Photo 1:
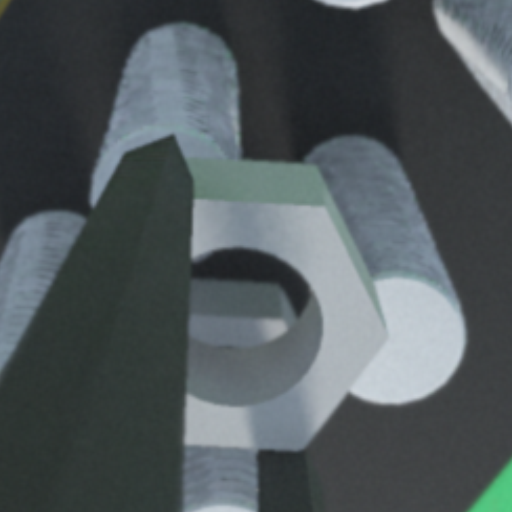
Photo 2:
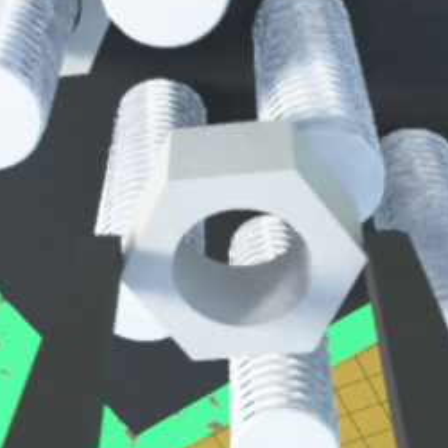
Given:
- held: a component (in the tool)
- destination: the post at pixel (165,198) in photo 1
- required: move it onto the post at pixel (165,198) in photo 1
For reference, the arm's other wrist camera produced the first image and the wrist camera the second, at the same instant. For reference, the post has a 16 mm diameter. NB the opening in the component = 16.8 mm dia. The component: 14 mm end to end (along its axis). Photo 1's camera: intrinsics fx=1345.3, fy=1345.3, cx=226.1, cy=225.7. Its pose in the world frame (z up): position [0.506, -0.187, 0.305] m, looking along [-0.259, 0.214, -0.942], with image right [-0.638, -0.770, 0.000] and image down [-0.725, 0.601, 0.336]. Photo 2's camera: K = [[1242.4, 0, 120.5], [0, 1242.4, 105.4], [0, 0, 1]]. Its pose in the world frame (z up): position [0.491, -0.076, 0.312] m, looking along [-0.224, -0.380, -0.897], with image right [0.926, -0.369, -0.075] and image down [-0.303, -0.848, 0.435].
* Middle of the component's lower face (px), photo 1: (235, 276)
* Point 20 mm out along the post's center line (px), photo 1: (156, 269)
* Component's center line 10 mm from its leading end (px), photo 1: (235, 313)
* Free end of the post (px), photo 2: (323, 185)
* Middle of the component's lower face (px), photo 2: (240, 210)
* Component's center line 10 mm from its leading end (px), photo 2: (241, 252)
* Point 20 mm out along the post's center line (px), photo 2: (336, 272)
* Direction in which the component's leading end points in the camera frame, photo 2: [0.07, -0.44, 0.90]
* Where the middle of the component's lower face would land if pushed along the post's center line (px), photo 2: (240, 210)
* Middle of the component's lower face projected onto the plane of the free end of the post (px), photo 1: (235, 275)
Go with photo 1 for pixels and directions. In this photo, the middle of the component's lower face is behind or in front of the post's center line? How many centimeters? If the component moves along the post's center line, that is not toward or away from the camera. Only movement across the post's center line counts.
0.8 cm behind
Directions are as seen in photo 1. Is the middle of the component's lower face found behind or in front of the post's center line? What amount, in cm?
0.8 cm behind
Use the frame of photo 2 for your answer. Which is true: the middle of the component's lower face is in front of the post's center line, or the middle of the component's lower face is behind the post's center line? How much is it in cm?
0.3 cm behind
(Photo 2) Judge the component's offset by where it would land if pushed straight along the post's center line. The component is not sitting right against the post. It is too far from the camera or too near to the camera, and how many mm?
Too far from the camera, by 3 mm.
